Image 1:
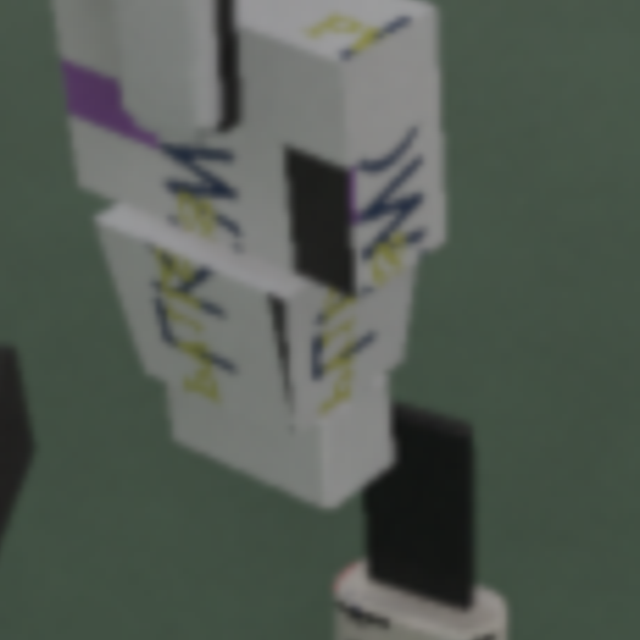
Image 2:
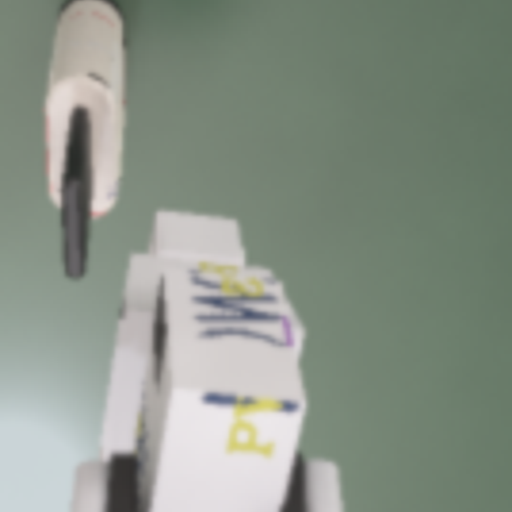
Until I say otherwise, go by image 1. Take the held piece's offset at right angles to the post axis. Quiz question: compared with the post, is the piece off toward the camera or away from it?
Toward it

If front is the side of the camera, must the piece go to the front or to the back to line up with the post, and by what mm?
To the back, 6.6 mm.

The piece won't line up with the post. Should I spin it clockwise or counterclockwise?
Spin it 9° counterclockwise.

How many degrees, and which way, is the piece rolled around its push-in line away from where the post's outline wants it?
9° clockwise.

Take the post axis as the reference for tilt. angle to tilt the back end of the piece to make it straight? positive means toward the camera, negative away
-2°

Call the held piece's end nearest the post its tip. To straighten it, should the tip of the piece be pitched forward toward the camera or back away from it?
The tip should be pitched forward toward the camera.

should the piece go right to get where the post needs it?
yes

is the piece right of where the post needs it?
no

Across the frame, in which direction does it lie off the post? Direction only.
left
